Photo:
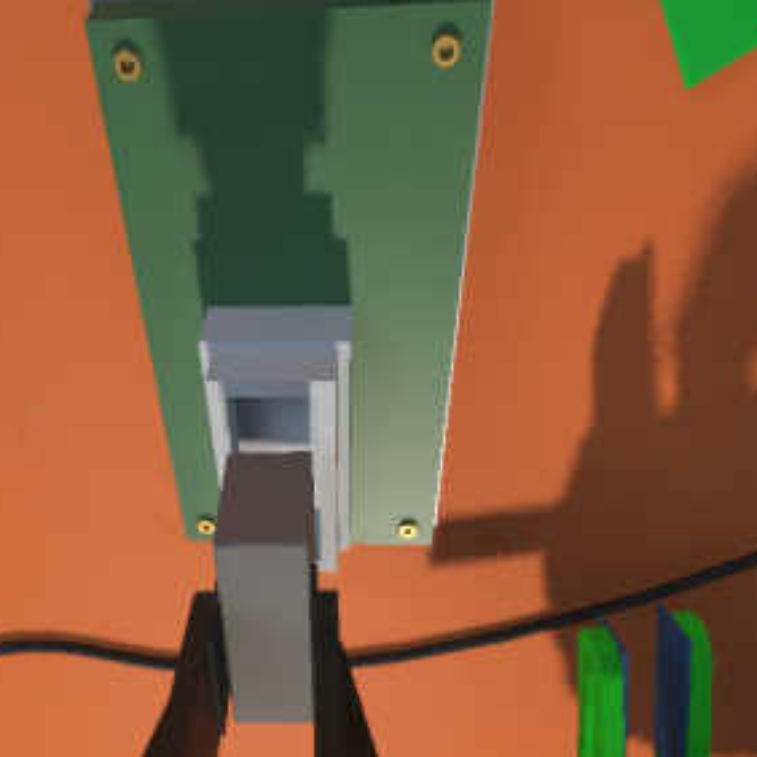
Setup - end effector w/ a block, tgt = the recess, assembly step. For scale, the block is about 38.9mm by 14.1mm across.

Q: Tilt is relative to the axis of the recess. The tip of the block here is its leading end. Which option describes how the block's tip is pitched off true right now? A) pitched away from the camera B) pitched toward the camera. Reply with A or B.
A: A
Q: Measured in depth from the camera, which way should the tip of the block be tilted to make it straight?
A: Toward the camera
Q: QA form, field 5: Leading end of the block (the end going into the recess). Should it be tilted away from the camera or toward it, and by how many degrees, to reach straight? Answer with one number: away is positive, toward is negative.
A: -10°
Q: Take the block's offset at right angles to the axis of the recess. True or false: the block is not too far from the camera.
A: False
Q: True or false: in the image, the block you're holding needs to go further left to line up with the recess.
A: True
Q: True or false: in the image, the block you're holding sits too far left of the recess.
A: False
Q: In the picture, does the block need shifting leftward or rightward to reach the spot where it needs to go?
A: It needs shifting leftward.
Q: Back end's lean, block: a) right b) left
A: a
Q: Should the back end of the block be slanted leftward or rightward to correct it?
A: It should be slanted leftward.
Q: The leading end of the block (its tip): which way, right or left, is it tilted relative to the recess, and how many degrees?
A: Left, 2°
